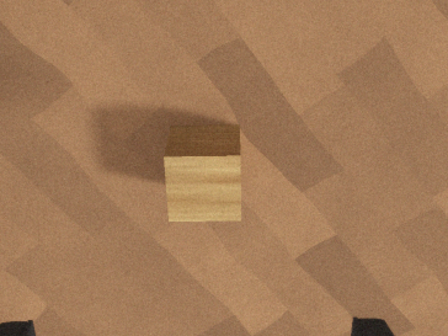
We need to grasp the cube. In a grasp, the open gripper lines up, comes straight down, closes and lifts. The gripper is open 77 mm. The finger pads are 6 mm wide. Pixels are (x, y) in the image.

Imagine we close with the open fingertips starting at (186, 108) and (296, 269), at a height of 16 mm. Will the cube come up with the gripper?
No
